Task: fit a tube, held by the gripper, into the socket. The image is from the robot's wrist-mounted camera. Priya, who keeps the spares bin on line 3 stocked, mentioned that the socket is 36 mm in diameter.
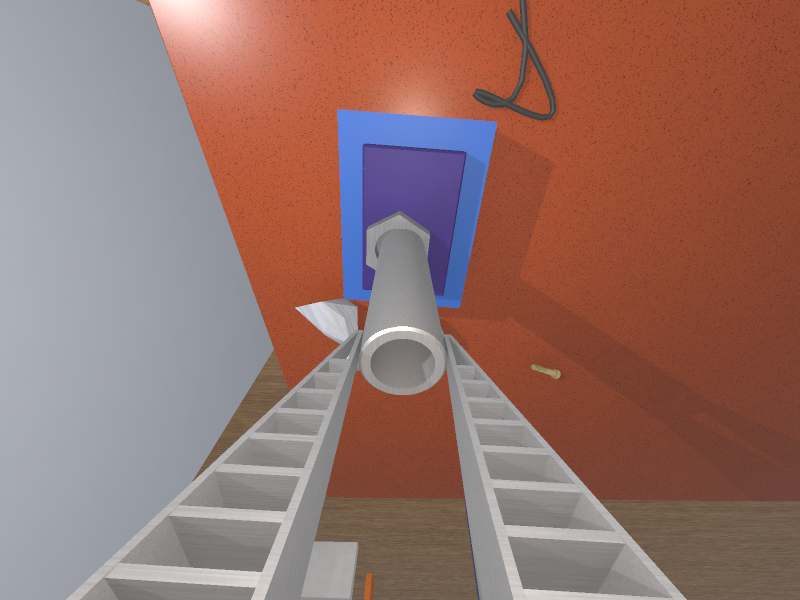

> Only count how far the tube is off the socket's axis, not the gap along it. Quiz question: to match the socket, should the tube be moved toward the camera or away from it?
Away from it
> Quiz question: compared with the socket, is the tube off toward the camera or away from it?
Toward it
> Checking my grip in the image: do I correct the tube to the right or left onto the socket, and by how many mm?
Left, 4 mm
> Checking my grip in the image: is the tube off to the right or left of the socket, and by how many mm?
Right, 4 mm
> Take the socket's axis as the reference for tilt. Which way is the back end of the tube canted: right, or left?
It's canted right.
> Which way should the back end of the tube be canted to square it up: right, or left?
It should be canted left.
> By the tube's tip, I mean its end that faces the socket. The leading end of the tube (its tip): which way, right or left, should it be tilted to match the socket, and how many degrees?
Right, 2°
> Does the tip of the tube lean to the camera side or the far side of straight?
It leans to the far side, by 2°.
